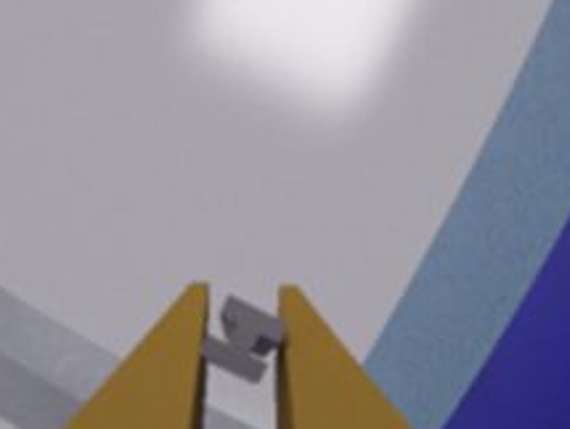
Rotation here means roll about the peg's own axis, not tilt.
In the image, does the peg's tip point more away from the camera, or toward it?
Away
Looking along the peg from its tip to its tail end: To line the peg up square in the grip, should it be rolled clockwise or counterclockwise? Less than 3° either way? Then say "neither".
Clockwise
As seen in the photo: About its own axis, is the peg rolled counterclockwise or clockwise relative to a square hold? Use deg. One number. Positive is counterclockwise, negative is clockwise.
-26
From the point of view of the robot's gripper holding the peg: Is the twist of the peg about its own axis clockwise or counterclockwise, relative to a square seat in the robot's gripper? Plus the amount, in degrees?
Clockwise, 26°
